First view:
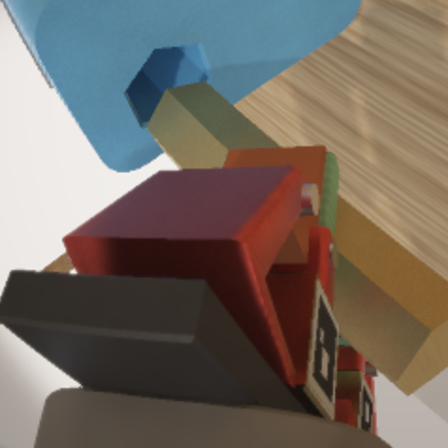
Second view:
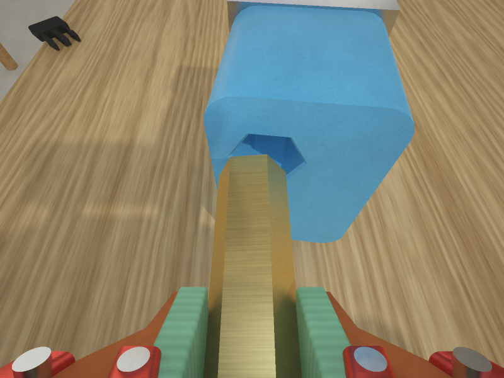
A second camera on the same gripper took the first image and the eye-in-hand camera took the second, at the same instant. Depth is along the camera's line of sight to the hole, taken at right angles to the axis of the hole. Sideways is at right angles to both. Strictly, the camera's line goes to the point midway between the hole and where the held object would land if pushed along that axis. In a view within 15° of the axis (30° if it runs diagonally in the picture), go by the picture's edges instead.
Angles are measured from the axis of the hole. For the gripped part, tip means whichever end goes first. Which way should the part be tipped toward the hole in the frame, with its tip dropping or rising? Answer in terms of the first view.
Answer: rising
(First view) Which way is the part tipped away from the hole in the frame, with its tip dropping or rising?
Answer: dropping
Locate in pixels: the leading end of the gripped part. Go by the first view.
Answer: (184, 117)
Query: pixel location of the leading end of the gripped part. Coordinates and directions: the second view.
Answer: (251, 174)
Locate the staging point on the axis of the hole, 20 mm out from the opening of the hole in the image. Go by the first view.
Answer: (212, 130)
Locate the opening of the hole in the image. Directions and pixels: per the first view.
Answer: (170, 86)
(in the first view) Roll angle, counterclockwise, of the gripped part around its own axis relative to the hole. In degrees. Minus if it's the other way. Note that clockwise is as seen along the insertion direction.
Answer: 6
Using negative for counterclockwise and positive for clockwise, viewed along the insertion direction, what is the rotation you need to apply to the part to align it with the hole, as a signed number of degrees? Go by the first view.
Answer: +6°
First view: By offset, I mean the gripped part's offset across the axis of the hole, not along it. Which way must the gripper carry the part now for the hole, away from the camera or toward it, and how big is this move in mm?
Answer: Toward the camera, 3.7 mm.
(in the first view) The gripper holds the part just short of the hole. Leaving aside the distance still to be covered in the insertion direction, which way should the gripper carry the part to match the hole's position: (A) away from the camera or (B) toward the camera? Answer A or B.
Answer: B
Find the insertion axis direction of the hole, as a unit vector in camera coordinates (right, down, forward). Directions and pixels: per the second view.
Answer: [0.12, -0.83, 0.54]
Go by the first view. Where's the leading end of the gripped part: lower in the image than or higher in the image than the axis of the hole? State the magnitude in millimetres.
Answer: lower, 2.8 mm
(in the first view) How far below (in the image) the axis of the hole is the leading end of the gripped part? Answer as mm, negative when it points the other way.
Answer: 2.8
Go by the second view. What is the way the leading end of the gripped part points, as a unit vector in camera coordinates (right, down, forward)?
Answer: [0.00, -0.84, 0.54]
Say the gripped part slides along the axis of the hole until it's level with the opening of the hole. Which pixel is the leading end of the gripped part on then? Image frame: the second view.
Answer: (254, 155)
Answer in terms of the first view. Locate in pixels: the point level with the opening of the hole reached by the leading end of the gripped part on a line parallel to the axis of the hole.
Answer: (169, 101)
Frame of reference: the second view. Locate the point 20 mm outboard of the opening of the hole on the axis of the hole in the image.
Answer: (261, 212)
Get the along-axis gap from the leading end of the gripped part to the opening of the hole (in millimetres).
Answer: 7.8 mm
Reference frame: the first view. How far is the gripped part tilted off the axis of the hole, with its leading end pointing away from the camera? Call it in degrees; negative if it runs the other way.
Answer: 7
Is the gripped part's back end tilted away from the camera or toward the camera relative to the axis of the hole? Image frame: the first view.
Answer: toward
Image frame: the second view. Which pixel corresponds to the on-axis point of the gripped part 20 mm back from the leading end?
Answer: (251, 232)
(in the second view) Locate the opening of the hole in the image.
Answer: (267, 160)
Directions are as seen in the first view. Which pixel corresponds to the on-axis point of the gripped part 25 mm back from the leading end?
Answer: (237, 170)
